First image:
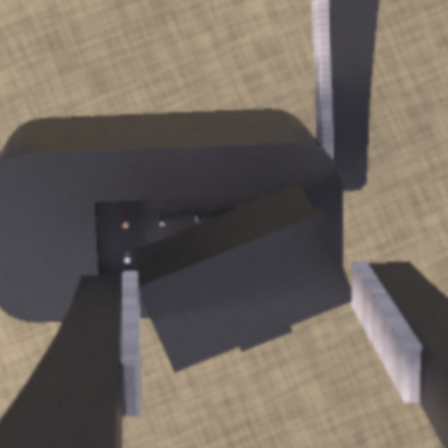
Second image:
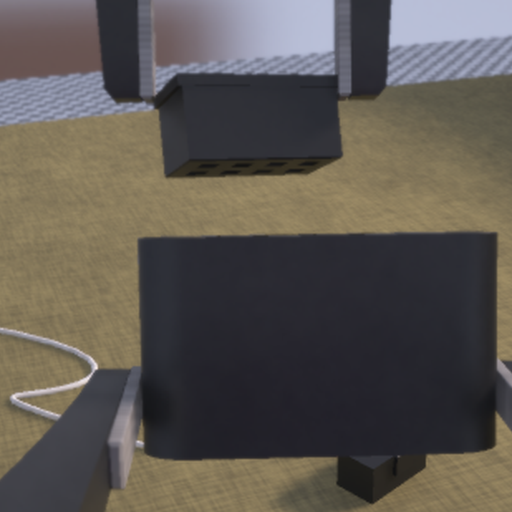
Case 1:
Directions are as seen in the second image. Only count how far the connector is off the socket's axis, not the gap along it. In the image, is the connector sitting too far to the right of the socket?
No
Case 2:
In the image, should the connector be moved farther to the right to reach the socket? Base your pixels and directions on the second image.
Yes
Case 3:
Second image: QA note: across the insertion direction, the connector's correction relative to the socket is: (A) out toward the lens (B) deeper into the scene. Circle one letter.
B
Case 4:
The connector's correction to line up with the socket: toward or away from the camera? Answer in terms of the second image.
Away
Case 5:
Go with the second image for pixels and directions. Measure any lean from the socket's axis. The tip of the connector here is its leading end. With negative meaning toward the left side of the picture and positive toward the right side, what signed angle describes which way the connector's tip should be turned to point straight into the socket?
-5°
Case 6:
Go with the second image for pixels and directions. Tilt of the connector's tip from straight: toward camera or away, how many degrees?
Toward, 7°
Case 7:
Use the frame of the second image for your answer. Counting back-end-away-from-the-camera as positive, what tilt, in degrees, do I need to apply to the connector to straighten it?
-7 degrees
